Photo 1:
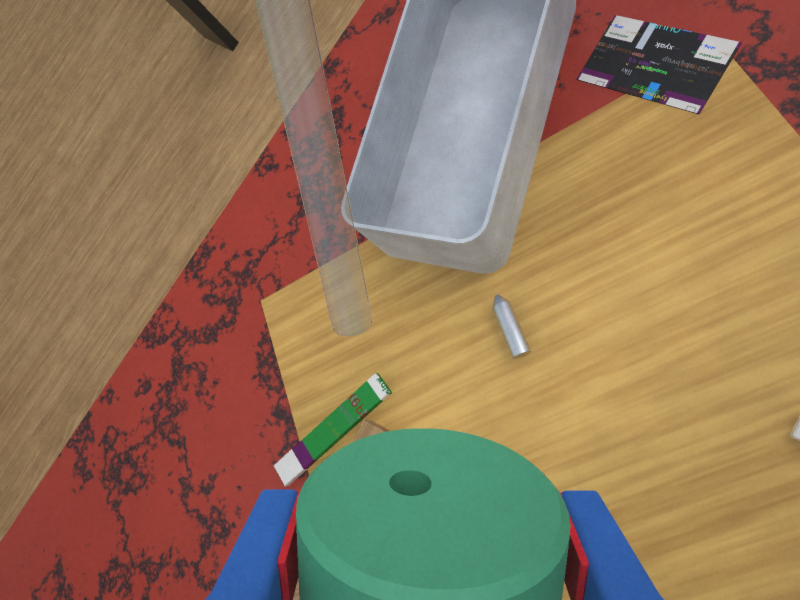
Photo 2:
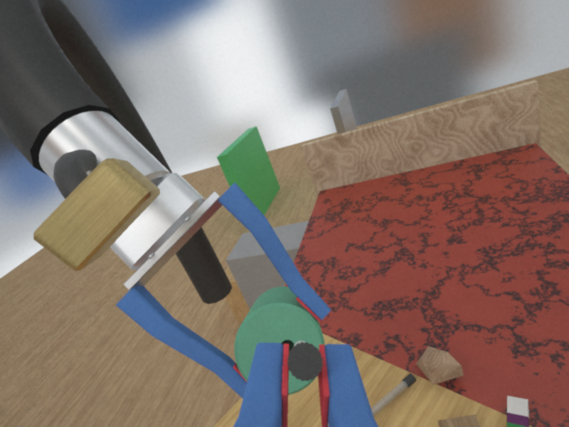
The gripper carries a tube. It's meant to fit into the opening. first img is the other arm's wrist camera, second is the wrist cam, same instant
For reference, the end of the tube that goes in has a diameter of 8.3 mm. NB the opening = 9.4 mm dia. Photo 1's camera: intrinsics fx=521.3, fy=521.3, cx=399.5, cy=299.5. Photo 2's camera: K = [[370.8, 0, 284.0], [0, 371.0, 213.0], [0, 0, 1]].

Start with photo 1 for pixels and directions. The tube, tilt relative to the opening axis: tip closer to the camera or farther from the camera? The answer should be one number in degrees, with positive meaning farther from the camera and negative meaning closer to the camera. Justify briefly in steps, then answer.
If it were straight, the tube would be seen about 72° from end-on
It's seen about 63° from end-on
Its back end leans 72 - 63 = 9° closer to the camera, so its tip points farther from the camera
So: 9

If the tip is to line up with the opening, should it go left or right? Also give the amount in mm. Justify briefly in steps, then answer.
Tip at (353, 327), opening at (410, 482)
Gap along the axis ≈ 36.2 mm
Pushed straight in, it lands at (354, 483)
Its miss has a component of 56.1 px left
Scale that way ≈ 4.53 px/mm
Offset = 56.1 / 4.53 = 12.4 mm
So: right, 12.4 mm

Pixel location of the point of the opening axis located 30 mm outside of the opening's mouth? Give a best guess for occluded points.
(413, 355)

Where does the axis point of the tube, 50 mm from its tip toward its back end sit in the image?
(294, 56)

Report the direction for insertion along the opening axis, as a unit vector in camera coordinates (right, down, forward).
[-0.02, 0.96, 0.26]

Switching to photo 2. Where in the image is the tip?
(301, 348)

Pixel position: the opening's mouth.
(287, 347)

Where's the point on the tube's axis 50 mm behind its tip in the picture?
(302, 353)

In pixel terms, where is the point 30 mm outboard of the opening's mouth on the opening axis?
(286, 363)

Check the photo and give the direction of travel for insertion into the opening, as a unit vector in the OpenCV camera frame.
[0.02, 0.07, 1.00]

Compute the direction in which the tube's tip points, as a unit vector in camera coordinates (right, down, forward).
[0.03, 0.31, 0.95]

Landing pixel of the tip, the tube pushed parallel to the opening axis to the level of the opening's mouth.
(299, 331)
